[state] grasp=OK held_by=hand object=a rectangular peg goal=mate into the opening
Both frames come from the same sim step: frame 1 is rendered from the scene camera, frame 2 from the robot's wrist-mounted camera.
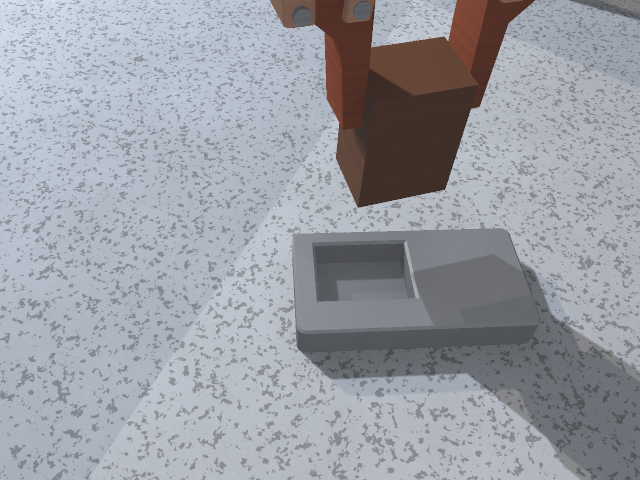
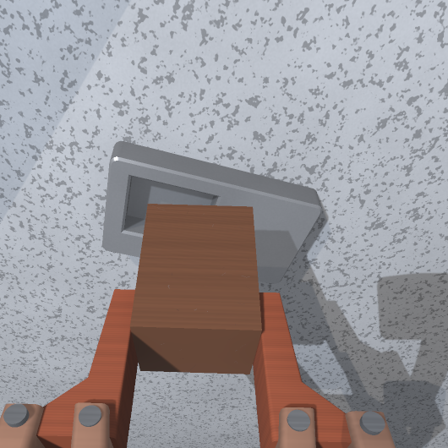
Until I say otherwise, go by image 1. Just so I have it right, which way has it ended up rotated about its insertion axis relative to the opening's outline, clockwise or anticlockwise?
Anticlockwise

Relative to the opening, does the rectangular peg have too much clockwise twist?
No.

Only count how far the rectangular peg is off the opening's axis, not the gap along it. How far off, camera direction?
19 mm too far from the camera.

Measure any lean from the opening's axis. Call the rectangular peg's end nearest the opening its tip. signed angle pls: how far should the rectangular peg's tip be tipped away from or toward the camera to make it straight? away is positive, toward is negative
-5°

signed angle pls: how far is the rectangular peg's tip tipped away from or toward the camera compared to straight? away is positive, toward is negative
+5°

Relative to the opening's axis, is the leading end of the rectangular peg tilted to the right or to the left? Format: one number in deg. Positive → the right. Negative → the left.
-2

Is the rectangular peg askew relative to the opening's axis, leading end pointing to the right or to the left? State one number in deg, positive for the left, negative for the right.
2
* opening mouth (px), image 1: (363,269)
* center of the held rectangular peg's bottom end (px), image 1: (389,173)
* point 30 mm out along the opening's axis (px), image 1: (371,211)
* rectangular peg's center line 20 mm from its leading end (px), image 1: (398,131)
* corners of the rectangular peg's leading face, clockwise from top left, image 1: (335,158), (418,142), (445,189), (357,207)
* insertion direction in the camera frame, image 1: [-0.03, 0.67, 0.74]
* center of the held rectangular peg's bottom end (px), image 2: (199,234)
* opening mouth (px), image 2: (169,215)
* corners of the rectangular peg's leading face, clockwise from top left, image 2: (147,203), (252,206), (244,260), (153,257)
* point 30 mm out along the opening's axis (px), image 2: (164,266)
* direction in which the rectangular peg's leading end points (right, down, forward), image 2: [0.03, -0.83, 0.55]
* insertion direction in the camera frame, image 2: [0.02, -0.78, 0.62]
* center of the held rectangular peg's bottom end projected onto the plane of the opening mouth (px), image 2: (200,182)
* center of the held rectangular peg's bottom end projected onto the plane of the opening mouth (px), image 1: (380,233)

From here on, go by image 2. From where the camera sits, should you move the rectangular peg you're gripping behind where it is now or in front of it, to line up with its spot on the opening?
Behind
